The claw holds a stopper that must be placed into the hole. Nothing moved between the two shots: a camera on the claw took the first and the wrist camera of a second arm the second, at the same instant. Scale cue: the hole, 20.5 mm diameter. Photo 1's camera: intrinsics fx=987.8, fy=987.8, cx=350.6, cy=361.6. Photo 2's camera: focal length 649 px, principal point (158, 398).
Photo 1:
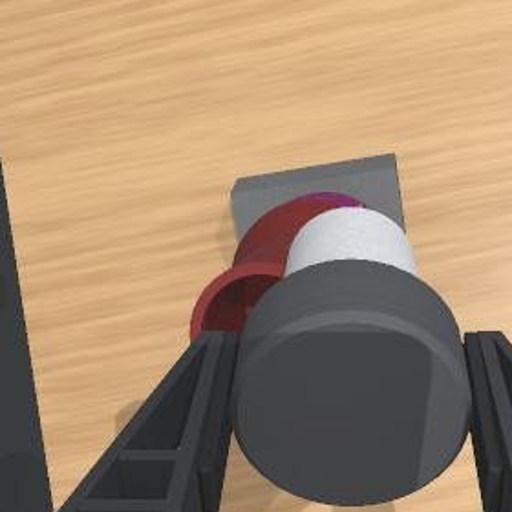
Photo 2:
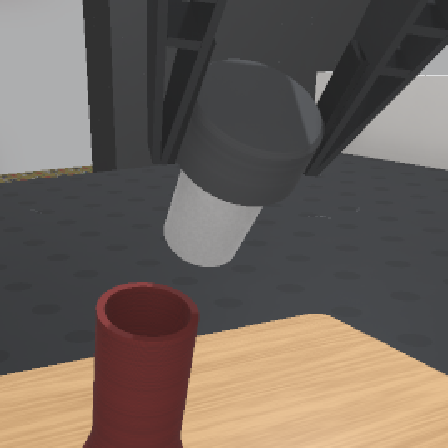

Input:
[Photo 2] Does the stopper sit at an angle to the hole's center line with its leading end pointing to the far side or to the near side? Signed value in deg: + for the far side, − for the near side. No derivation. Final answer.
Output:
18
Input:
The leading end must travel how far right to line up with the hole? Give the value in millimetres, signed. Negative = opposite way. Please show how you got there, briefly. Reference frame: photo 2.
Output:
Leading end at (200, 236), hole at (147, 310)
Gap along the axis ≈ 11.3 mm
Pushed straight in, it lands at (194, 276)
Its miss has a component of 42.5 px right
Scale that way ≈ 4.08 px/mm
Offset = 42.5 / 4.08 = 10.4 mm
Final answer: -10.4
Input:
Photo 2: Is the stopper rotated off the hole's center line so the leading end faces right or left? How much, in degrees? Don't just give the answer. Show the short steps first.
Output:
Leading end at (200, 236)
30 mm back along its center line: (244, 137)
If it were straight, that would be at (219, 109)
The difference has a component of 26.6 px right
At about 4.8 px/mm, that's 26.6 / 4.8 = 5.5 mm
Its rear end leans asin(5.5 / 30) = 11° that way, so its leading end points left
Final answer: Left, 11°
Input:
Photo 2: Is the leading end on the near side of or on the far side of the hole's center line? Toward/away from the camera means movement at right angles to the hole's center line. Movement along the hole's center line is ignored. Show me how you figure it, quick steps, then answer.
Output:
Photo 2: leading end at (200, 236), hole at (147, 310)
Photo 1: leading end at (351, 265), hole at (262, 336)
Let g be the gap along the axis, d the offset away from photo 2's camera, and s the offset to the right in photo 2
s ≈ 10.4 mm
In photo 2 it looks 19.0 mm out along the axis: 0.82 g + 0.57 d - 0.02 s = 19.0
In photo 1 it looks -16.4 mm out along the axis: 0.26 g - 0.89 d - 0.37 s = -16.4
Solving: g = 11.3 mm, d = 17.4 mm
Final answer: Far side
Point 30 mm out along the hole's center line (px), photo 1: (224, 381)
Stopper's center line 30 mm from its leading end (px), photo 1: (351, 380)
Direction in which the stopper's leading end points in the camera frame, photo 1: [0.00, -0.55, 0.84]
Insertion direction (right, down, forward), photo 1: [0.08, -0.22, 0.97]
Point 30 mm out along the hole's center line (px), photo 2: (159, 189)
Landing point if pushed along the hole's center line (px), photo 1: (357, 256)
